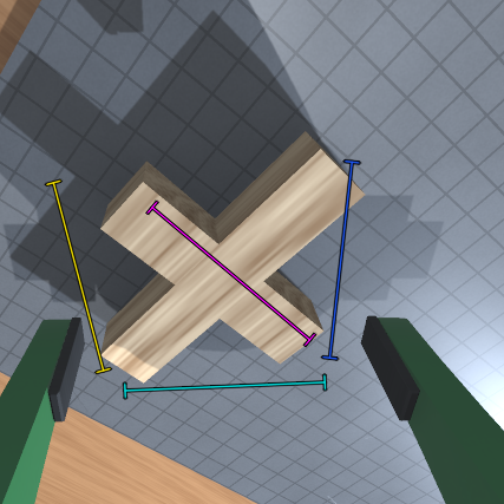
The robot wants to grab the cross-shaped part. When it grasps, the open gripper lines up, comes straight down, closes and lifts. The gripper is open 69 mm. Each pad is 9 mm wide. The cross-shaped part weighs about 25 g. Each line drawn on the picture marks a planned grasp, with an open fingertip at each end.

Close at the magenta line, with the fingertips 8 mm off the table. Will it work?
No
